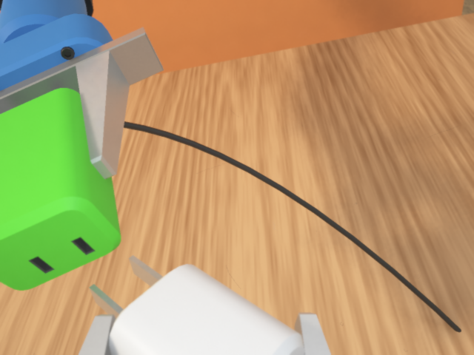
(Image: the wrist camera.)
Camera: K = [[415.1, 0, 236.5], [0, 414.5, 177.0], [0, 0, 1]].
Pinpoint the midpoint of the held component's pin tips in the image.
(113, 277)

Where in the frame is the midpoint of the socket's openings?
(62, 255)

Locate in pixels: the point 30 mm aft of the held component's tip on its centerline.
(189, 338)

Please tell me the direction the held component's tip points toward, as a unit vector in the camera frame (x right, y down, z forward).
[-0.75, -0.32, 0.58]

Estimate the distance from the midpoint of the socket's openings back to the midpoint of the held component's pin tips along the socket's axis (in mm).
10.1 mm

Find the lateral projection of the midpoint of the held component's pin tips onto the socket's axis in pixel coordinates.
(63, 286)

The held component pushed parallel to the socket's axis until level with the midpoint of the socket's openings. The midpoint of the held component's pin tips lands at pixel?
(110, 249)

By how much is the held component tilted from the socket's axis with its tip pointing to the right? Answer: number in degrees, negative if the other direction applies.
-28

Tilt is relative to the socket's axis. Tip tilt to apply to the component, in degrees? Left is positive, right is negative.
-28°

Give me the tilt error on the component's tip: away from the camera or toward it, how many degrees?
Away from the camera, 17°

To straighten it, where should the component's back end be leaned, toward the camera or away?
It should be leaned away from the camera.

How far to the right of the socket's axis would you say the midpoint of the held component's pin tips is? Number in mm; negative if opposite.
+12.8

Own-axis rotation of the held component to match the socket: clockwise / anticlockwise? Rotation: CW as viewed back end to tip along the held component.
Anticlockwise

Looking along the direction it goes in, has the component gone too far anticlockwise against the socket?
No

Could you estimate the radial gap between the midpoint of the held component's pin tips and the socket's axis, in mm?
12.8 mm
